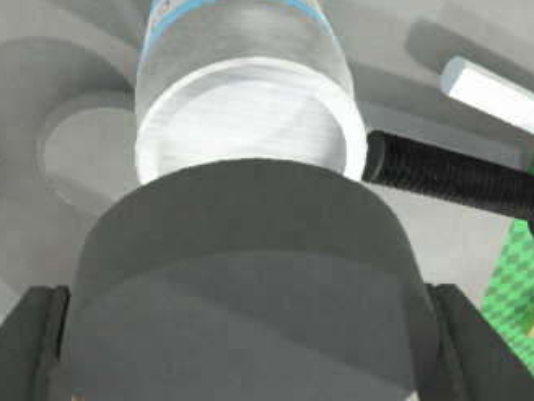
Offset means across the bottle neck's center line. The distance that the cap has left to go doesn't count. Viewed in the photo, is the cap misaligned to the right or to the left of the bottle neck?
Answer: Left
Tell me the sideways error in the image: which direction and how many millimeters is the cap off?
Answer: Left, 4 mm
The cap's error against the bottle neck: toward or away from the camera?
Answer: Toward
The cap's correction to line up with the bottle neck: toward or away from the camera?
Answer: Away
